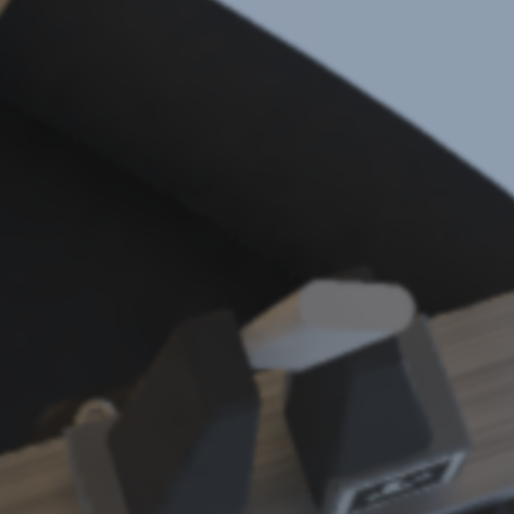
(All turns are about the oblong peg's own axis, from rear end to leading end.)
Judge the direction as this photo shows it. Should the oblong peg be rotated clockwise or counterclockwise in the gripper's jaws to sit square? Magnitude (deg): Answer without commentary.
21° counterclockwise
